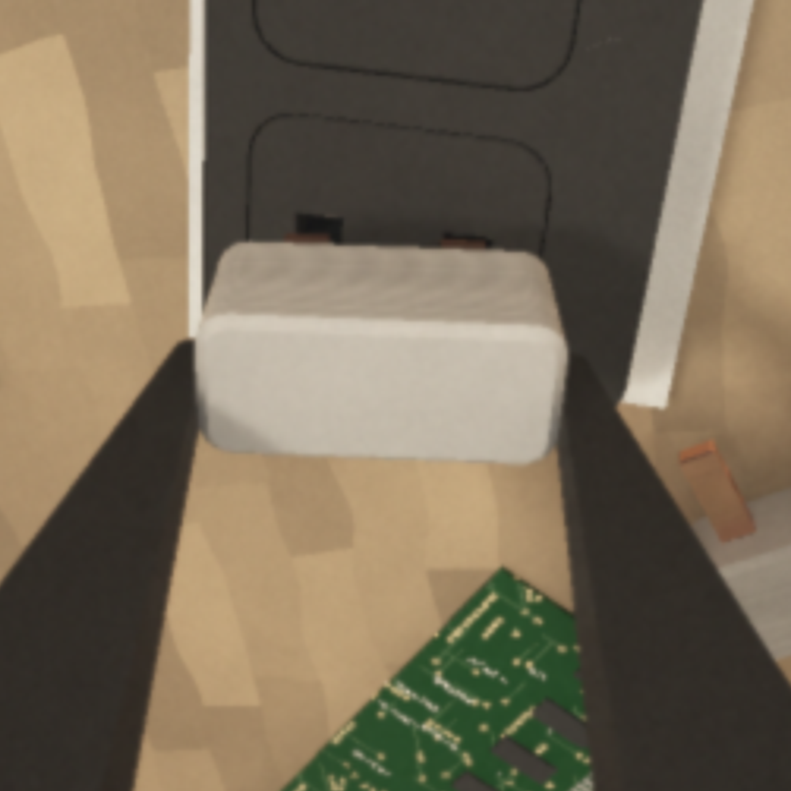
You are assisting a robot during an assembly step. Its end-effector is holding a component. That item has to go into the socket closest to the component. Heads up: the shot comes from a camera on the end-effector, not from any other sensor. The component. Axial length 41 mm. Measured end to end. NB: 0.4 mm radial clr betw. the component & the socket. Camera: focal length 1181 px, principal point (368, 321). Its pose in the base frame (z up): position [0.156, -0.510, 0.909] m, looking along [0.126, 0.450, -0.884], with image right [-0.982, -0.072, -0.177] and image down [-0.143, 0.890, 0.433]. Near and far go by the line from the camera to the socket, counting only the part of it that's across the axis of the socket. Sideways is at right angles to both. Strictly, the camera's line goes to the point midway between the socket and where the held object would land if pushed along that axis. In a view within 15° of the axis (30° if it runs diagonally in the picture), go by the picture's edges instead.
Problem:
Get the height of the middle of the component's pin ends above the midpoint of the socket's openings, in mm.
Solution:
4.9

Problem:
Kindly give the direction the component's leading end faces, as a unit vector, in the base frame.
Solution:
[0.15, -0.02, -0.99]

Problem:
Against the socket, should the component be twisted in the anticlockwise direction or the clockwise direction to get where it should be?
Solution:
clockwise

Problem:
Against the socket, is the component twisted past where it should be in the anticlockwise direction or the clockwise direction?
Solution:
anticlockwise

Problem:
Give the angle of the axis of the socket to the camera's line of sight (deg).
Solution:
23.9

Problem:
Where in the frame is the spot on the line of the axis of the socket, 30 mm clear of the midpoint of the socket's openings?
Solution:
(353, 331)

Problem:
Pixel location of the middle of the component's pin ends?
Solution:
(384, 248)

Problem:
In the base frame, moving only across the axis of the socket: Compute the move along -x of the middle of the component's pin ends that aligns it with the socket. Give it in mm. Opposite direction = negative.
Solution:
0.3

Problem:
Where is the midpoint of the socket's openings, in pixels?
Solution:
(391, 241)

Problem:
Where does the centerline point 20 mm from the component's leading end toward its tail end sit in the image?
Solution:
(382, 313)

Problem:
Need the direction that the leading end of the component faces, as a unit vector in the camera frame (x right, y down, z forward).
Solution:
[0.03, -0.47, 0.88]

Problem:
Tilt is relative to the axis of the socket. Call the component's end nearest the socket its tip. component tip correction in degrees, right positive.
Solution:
8.7

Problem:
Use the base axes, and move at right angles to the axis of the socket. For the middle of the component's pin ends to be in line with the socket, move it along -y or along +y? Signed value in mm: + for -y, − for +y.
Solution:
-0.9

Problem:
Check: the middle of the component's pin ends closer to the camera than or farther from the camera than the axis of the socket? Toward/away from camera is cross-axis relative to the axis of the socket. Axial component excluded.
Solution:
Closer

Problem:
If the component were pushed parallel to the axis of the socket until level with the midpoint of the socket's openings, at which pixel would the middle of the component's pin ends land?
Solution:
(390, 235)
